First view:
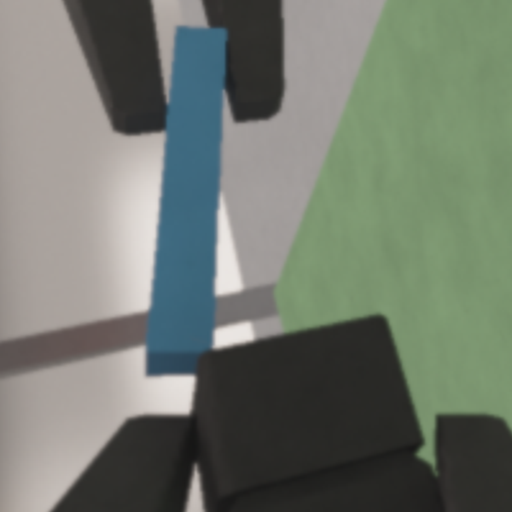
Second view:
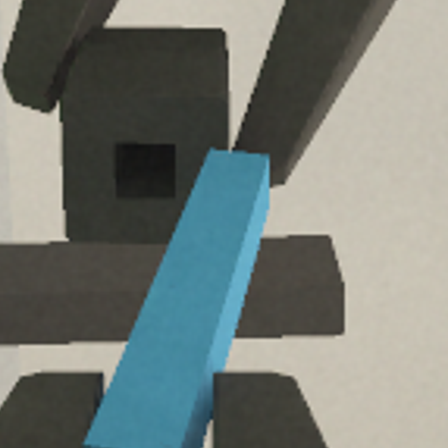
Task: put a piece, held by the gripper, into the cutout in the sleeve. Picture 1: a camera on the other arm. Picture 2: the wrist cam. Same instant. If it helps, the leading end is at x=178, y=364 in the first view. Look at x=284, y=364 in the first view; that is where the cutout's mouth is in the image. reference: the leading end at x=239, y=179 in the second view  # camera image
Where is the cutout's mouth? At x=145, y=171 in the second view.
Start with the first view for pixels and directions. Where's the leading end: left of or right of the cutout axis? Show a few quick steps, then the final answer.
Leading end at x=178, y=364, cutout at x=284, y=364
Gap along the axis ≈ 2.3 mm
Pushed straight in, it lands at x=181, y=386
Its miss has a component of 105.4 px left
Scale that way ≈ 9.36 px/mm
Offset = 105.4 / 9.36 = 11.3 mm
So: Left

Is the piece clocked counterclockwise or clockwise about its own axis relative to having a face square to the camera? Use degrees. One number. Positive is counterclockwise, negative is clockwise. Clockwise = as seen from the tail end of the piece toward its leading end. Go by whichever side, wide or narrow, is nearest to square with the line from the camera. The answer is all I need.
1

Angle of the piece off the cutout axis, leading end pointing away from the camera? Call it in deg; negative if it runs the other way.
-2

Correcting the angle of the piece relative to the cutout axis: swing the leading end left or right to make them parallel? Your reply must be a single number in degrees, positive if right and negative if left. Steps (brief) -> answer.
Leading end at x=178, y=364
30 mm back along its center line: x=193, y=136
If it were straight, that would be at x=146, y=137
The difference has a component of 45.9 px right
At about 7.77 px/mm, that's 45.9 / 7.77 = 5.9 mm
Its tail end leans asin(5.9 / 30) = 11° that way, so its leading end points left
So: 11

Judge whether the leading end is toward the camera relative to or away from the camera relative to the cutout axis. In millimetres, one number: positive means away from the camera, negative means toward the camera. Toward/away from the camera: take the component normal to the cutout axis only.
-1.9

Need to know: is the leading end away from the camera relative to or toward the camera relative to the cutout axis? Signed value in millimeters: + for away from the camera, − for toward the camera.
-1.9

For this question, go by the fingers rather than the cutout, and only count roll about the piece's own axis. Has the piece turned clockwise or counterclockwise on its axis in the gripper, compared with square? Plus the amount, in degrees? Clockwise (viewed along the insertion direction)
0 deg

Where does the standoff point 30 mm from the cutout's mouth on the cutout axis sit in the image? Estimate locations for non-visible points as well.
x=235, y=142

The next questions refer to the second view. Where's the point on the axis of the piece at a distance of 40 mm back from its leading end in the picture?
x=153, y=427

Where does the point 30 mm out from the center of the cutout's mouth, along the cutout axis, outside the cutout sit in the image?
x=124, y=332

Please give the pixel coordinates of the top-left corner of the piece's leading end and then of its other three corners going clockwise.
x=210, y=149, x=269, y=155, x=268, y=209, x=209, y=202

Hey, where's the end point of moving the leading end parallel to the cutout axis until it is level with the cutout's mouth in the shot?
x=239, y=169
